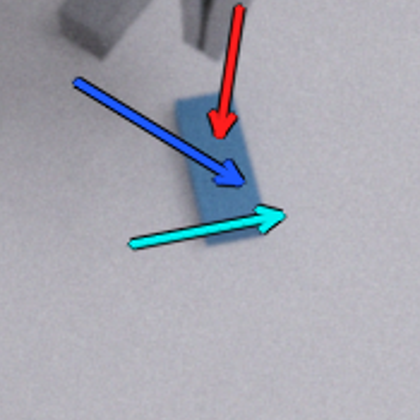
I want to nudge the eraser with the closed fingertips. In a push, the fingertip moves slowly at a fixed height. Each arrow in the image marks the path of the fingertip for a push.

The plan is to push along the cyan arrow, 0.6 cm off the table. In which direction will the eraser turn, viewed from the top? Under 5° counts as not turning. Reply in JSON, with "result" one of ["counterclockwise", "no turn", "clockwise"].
{"result": "counterclockwise"}
